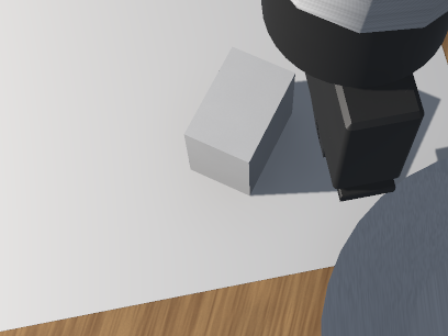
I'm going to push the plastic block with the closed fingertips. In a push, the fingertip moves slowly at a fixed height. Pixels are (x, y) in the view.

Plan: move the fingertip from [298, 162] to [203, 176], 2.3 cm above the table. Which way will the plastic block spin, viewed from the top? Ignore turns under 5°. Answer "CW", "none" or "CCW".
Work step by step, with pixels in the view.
In the view, it goes mostly left.
The center of mass is at [241, 122].
The push's line passes below the center of mass.
Pushing left, below the center of mass, turns it clockwise.
Answer: CW
